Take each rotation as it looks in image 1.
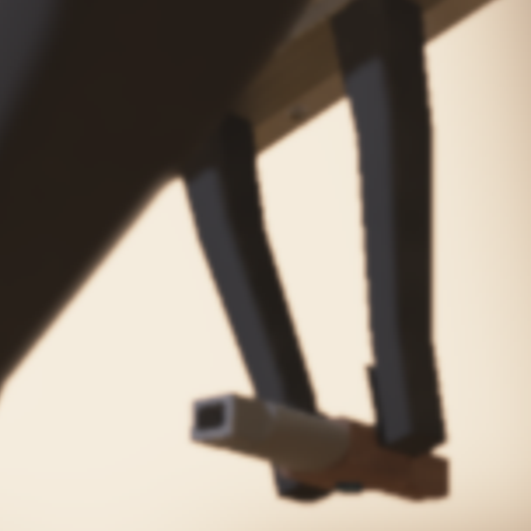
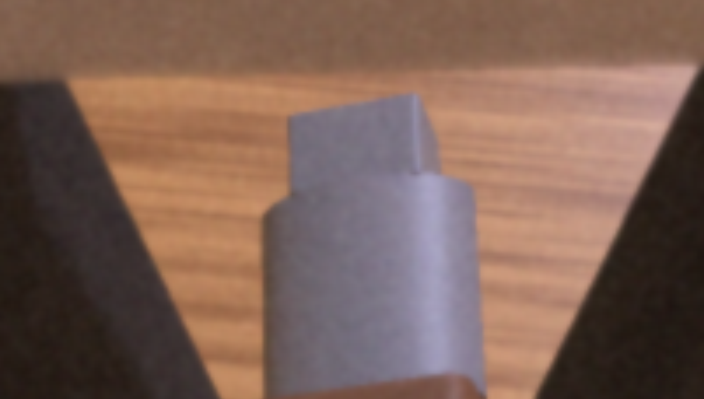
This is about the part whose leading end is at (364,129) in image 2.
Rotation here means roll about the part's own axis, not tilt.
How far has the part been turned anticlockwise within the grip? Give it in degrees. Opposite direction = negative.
-15
